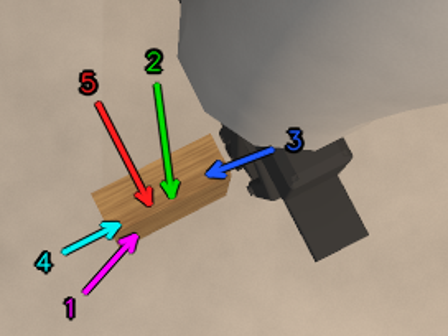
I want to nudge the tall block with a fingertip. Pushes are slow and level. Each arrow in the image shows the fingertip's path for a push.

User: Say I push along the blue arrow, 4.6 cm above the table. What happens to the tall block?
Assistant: It slides along with almost no turn.
